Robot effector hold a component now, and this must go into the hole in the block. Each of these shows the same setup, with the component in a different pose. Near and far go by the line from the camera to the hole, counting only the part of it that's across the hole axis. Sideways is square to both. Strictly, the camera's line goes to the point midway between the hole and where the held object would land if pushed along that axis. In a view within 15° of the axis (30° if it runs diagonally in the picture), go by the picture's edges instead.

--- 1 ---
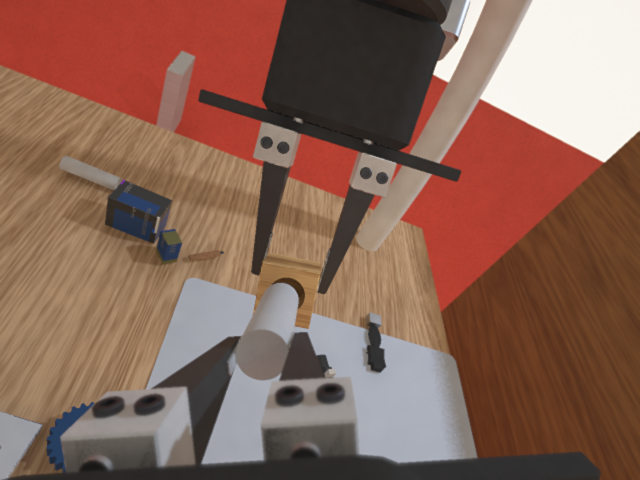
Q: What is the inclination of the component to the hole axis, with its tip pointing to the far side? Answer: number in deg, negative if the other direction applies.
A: 0

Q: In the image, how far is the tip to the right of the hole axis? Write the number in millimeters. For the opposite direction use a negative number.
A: -2

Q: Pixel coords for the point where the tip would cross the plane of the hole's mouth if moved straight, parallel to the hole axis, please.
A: (282, 296)

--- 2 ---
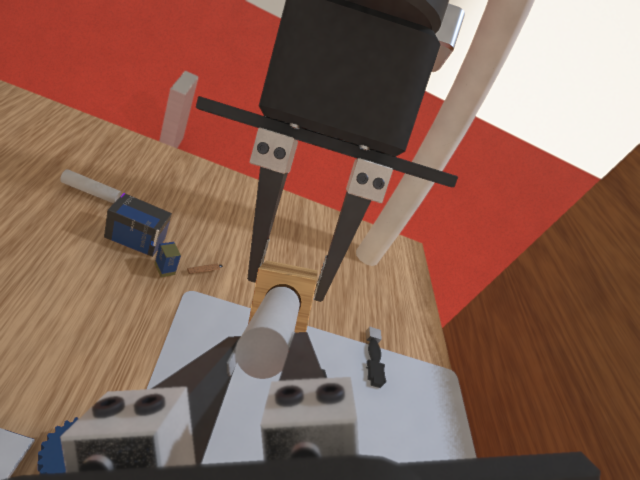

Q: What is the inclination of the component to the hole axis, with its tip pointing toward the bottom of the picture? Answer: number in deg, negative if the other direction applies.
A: 0

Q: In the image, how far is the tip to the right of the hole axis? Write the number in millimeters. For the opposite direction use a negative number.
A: 0

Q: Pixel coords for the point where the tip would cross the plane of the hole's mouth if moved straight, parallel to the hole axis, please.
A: (282, 302)

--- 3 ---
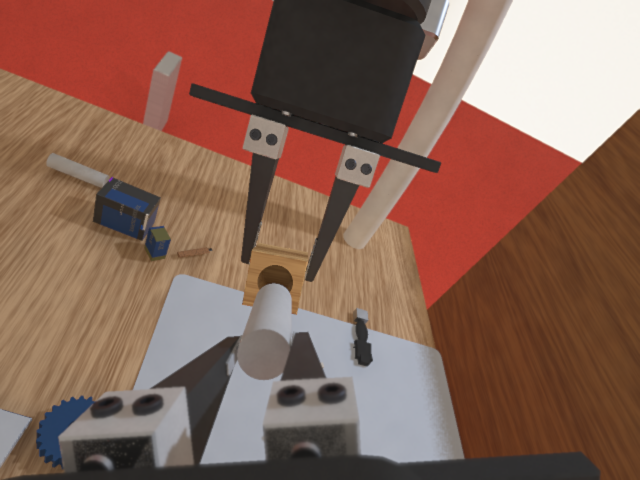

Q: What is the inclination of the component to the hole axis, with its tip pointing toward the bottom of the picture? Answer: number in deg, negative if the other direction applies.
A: 0

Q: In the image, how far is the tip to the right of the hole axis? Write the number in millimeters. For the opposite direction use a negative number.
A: +1

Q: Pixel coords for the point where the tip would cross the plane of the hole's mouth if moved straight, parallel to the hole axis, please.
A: (276, 292)

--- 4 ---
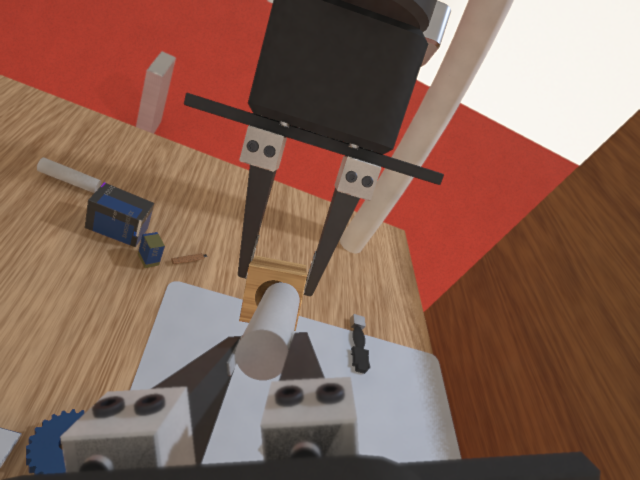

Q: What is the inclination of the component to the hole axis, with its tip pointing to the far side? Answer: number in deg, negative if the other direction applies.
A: -1

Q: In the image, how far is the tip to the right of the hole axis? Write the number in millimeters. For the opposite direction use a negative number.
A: +4

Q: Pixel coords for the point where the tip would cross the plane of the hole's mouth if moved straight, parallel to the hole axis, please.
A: (282, 295)

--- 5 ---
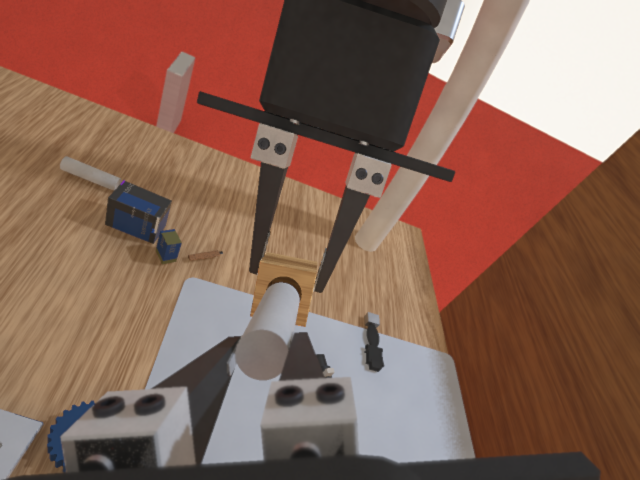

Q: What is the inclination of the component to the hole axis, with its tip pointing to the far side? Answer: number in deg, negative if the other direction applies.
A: 0

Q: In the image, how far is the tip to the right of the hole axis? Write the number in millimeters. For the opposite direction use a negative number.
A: 0

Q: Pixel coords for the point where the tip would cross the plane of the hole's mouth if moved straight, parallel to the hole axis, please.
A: (283, 294)

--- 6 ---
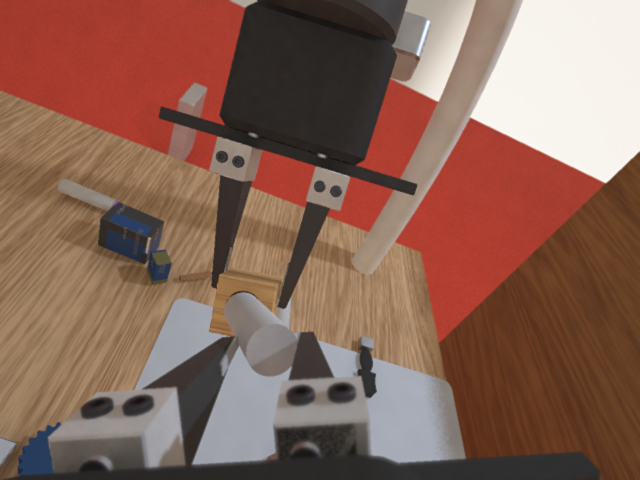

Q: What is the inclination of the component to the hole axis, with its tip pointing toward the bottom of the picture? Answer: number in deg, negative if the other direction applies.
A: +1

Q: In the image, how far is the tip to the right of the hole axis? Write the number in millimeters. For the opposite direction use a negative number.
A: +2

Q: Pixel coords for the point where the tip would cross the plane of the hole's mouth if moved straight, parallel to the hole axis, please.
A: (246, 306)

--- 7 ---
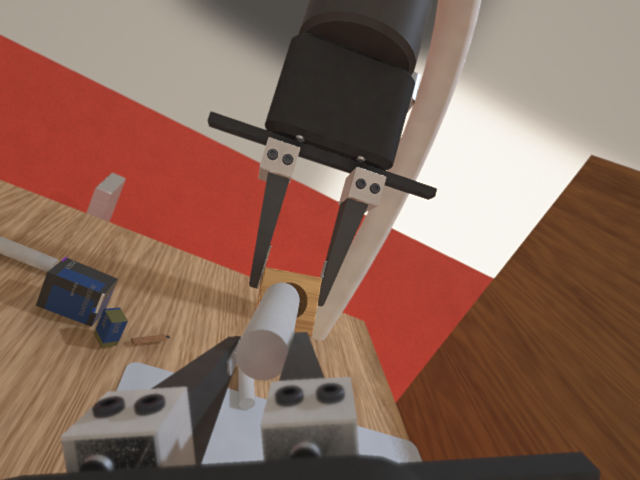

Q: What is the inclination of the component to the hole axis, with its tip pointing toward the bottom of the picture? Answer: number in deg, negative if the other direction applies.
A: -18

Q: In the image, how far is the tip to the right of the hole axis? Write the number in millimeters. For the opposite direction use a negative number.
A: -4

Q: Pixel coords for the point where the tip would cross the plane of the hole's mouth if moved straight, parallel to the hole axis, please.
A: (280, 300)

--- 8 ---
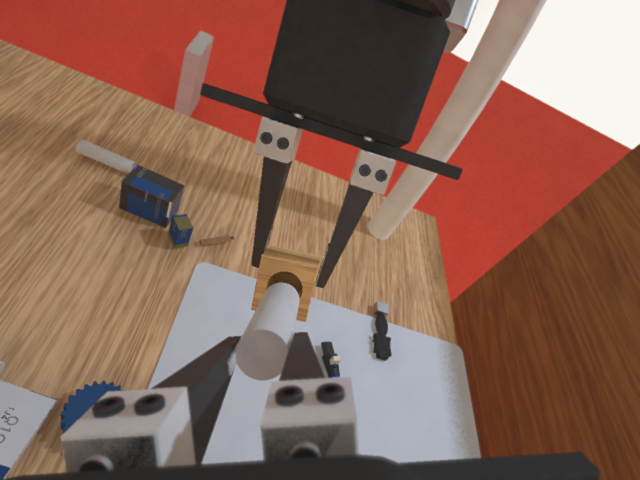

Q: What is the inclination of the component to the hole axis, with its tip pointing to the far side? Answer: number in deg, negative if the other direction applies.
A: +3

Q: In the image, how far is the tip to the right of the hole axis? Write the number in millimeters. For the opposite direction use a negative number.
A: +1

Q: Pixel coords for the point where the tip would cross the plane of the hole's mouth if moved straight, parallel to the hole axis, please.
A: (284, 292)
